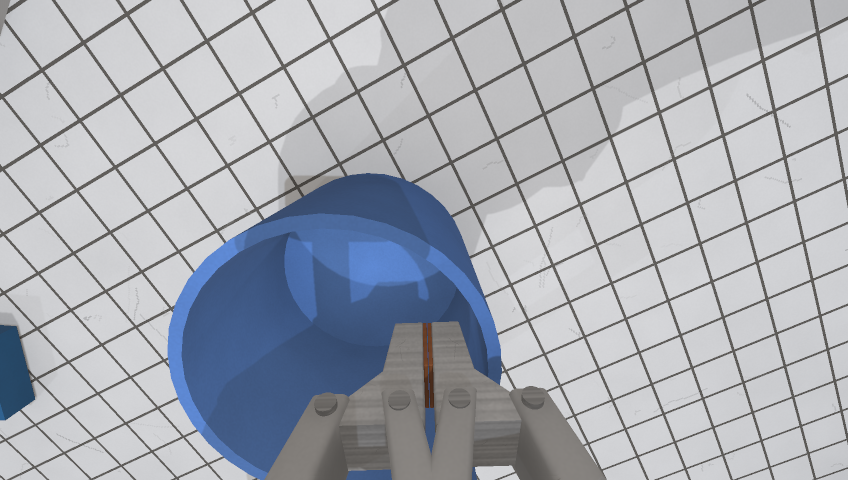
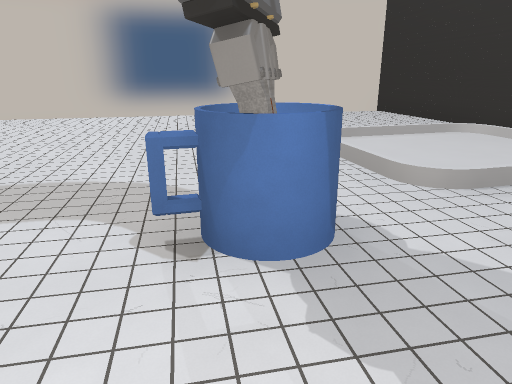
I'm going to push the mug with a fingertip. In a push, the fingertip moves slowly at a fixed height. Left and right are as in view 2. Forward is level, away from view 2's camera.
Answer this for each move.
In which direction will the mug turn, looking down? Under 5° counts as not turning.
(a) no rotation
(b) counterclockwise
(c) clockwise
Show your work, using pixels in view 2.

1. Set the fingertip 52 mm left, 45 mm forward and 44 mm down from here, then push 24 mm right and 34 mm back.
Center of mass: (258, 182)
Path: (184, 185) to (214, 201)
Looking along the push, its line passes 28 mm right of the center of mass.
Pushing on the right turns it counterclockwise.
Answer: b
